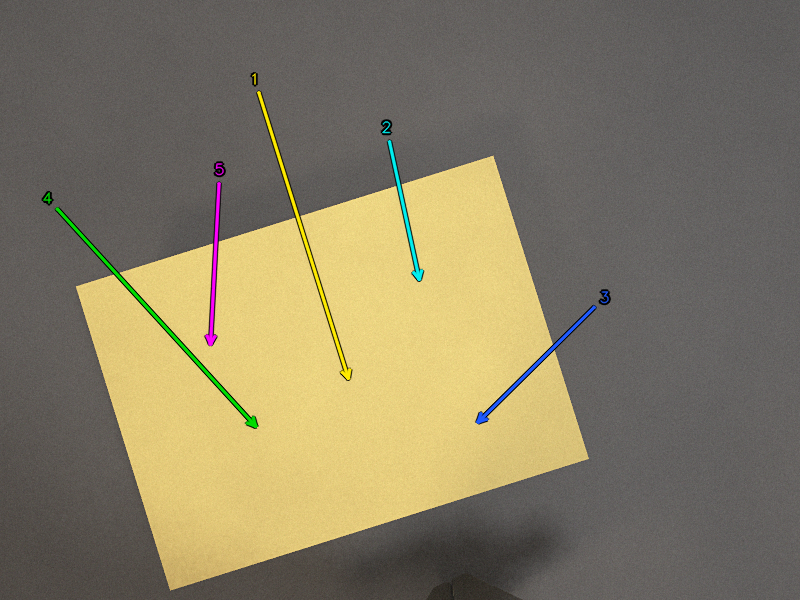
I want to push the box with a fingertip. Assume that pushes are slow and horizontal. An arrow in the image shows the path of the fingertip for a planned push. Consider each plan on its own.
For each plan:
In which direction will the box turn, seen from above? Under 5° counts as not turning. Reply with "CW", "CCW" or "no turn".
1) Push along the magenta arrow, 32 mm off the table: CCW
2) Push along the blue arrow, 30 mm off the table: CW
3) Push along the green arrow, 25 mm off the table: CCW
